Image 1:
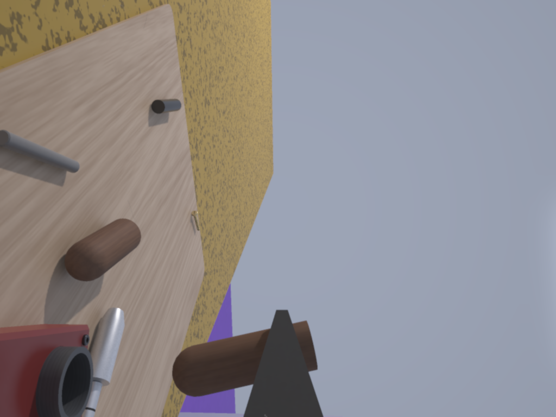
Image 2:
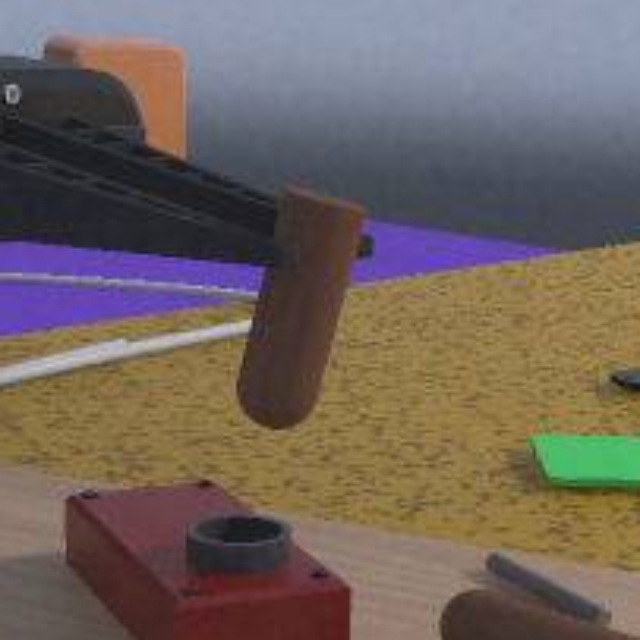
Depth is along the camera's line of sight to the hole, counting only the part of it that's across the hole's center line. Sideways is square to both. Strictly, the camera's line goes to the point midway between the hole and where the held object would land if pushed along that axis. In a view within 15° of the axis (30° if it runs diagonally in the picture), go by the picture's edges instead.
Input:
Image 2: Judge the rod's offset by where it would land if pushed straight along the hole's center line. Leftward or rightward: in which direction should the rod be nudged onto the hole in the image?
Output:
Leftward
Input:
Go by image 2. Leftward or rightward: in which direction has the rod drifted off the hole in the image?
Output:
Rightward
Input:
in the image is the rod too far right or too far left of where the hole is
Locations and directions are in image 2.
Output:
too far right
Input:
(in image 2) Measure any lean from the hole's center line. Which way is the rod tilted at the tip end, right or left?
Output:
Left
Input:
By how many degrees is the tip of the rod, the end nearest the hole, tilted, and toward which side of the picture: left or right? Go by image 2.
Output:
13° to the left
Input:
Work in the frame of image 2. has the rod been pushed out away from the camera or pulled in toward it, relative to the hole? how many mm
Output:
pulled in toward the camera, 13.7 mm
